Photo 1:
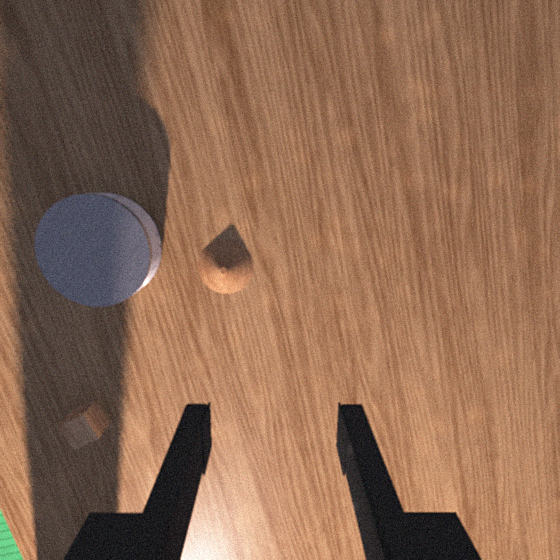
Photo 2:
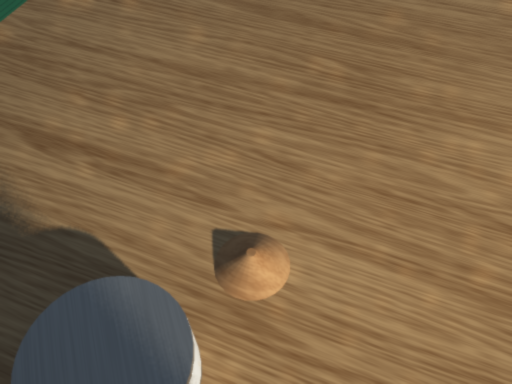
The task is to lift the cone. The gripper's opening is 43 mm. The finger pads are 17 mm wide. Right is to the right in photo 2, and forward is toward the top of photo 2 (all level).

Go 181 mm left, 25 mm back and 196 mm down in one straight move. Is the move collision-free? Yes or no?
Yes
